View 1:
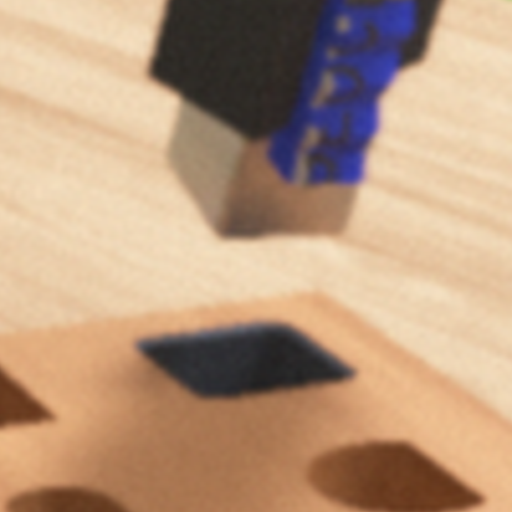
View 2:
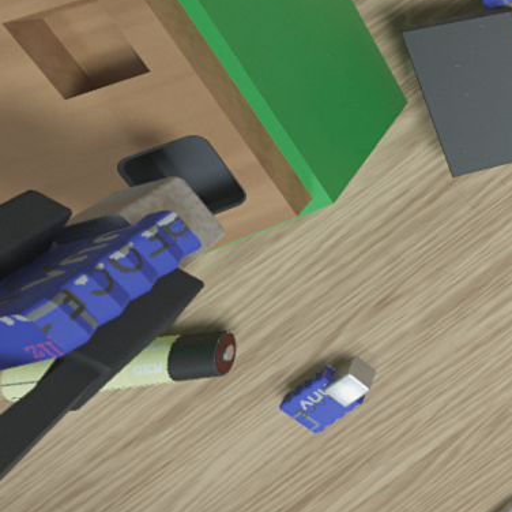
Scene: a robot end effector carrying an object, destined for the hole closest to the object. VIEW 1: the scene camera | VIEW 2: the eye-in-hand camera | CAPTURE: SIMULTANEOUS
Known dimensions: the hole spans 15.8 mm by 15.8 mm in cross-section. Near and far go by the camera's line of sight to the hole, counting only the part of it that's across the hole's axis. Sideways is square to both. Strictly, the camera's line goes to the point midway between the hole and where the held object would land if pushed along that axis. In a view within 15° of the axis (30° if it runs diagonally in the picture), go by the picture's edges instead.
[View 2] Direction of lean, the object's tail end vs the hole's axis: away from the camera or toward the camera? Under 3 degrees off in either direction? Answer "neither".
away

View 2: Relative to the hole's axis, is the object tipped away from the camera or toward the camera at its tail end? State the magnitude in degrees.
18 degrees away

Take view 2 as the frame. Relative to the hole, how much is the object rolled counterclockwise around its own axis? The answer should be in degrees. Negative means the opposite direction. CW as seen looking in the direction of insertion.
-2

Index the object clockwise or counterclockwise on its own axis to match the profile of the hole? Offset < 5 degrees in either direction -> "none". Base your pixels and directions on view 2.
none

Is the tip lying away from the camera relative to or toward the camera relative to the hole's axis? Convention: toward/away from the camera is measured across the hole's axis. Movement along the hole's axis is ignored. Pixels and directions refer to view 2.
toward

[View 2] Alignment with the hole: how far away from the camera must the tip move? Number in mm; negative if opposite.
3

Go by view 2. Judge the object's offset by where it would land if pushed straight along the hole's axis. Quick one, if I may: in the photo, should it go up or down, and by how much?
Up, 3 mm

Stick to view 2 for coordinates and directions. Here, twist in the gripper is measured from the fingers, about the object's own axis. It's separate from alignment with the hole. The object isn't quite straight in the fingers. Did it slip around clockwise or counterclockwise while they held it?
It slipped around clockwise, 28 degrees.
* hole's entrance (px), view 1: [244, 358]
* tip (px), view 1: [254, 197]
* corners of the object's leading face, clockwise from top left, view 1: [164, 159], [289, 155], [345, 235], [217, 241]
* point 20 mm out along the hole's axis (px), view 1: [253, 153]
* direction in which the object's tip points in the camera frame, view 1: [-0.21, 0.79, 0.57]
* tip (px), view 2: [173, 212]
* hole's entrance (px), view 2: [184, 182]
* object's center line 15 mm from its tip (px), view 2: [99, 264]
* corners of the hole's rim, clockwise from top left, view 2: [115, 164], [199, 134], [247, 199], [169, 228]
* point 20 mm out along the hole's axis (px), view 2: [122, 224]
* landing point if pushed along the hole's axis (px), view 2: [210, 184]
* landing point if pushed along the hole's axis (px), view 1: [248, 341]

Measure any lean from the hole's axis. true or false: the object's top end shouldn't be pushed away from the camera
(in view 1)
false

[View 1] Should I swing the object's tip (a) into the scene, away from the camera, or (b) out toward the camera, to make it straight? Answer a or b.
b
